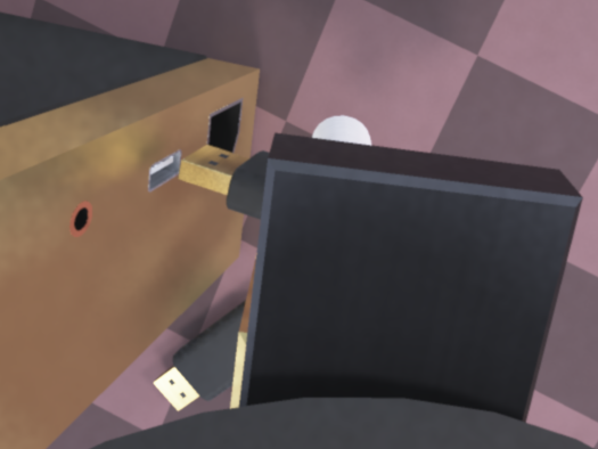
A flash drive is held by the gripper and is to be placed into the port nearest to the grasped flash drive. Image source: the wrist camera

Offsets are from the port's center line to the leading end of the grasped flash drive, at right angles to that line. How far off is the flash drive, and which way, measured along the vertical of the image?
3 mm toward the top
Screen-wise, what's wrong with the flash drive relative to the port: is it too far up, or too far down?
It's too far up on the screen.
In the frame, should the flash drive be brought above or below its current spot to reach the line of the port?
Below
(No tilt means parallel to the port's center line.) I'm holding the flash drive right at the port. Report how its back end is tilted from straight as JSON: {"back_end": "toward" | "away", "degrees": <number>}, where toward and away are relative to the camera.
{"back_end": "away", "degrees": 3}
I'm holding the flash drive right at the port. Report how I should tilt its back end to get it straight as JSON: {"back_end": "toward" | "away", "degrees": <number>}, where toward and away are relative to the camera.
{"back_end": "toward", "degrees": 3}
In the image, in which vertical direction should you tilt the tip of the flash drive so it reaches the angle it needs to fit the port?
Down
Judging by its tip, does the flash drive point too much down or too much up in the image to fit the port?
up
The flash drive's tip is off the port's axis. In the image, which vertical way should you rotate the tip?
Down
